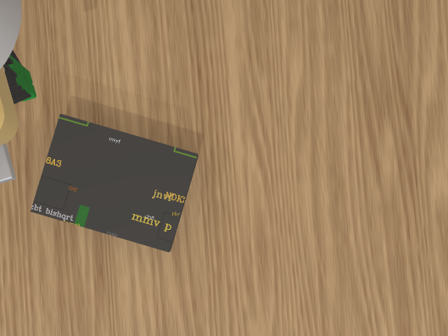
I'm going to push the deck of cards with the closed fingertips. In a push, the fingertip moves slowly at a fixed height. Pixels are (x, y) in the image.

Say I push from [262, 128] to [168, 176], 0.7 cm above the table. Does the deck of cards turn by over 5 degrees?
No
